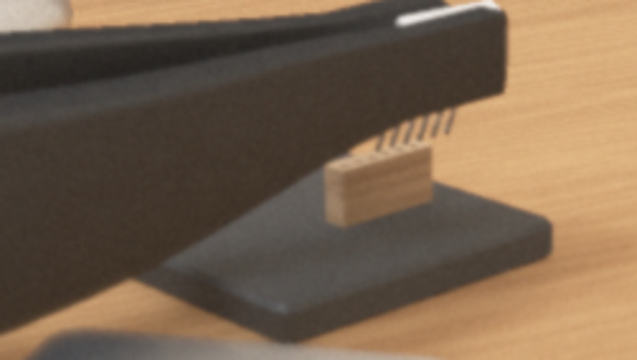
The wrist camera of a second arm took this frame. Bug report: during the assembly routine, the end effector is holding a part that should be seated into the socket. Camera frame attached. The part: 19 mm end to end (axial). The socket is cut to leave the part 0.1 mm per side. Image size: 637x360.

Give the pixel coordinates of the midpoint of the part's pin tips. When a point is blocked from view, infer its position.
(412, 141)
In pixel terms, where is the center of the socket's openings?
(379, 154)
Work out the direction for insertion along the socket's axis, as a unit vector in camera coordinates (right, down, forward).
[0.05, 0.86, 0.50]
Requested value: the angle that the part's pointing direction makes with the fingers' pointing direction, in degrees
92 degrees
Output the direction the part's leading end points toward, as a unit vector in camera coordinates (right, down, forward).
[-0.21, 0.68, 0.71]
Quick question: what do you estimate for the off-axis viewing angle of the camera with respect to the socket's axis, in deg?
73 degrees
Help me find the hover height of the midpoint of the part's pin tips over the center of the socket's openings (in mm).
3.3 mm
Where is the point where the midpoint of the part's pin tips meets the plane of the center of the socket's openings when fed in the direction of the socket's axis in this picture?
(412, 165)
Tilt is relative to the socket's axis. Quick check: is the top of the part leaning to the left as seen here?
No.
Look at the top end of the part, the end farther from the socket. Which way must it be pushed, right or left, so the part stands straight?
Left
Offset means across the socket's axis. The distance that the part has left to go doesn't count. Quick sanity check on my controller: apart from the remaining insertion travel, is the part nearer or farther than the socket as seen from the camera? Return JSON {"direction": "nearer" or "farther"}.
{"direction": "nearer"}
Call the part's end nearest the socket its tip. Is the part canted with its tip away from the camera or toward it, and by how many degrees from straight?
Tip away from the camera, 15°
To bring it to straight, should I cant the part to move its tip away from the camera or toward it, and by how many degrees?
Tip toward the camera, 15°
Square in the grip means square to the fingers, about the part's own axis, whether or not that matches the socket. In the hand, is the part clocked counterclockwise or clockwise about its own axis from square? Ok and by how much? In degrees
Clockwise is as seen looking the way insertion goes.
0 degrees
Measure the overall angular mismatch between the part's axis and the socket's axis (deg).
22 degrees
